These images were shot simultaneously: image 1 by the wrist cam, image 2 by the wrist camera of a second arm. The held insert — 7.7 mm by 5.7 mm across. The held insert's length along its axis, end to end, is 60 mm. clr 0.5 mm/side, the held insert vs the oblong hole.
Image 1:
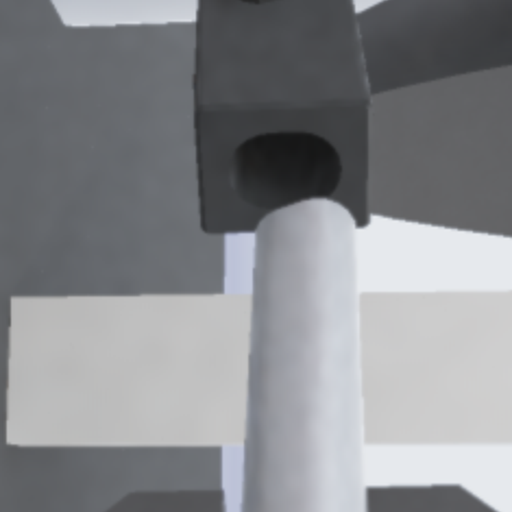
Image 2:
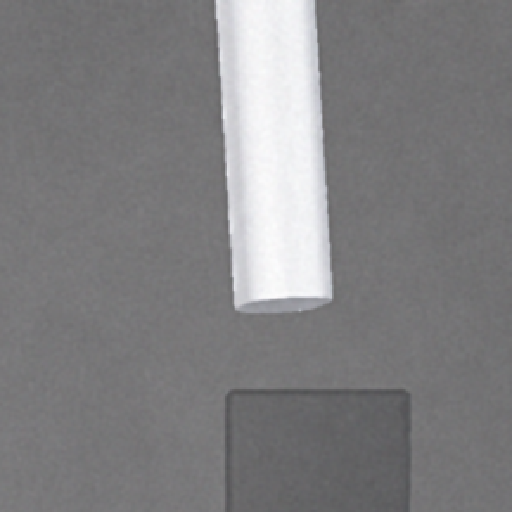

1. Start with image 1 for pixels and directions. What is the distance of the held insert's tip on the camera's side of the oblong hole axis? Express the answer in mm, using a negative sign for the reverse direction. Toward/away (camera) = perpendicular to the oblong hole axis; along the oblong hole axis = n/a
-2.4
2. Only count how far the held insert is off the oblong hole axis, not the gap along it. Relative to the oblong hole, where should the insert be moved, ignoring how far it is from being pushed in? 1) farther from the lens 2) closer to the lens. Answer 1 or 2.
2
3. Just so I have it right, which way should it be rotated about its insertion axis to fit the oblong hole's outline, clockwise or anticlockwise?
Clockwise
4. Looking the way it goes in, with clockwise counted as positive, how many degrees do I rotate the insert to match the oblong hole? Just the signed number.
+21
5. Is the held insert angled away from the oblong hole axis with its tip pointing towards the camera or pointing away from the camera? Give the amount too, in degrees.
towards, 3°
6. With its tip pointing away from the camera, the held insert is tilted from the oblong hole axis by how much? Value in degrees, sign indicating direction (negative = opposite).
-3
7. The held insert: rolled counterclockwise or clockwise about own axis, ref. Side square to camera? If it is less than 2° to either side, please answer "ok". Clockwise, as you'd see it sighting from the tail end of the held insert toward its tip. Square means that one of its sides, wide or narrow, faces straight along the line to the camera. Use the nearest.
counterclockwise
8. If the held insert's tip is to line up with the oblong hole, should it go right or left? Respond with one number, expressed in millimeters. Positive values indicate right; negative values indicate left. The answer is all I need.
-1.1
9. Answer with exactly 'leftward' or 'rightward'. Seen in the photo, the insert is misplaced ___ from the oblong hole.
rightward
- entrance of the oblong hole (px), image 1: [285, 171]
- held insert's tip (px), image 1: [305, 234]
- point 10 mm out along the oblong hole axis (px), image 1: [290, 241]
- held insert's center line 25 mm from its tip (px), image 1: [303, 472]
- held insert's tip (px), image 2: [283, 304]
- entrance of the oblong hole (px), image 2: [318, 390]
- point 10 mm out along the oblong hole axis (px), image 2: [318, 239]
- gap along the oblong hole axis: 5.6 mm
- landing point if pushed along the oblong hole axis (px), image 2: [283, 390]
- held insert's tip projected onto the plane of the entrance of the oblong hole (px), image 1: [301, 195]
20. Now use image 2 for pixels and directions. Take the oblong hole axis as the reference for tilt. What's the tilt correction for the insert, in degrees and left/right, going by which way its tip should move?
3° left
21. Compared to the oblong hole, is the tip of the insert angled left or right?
Right.
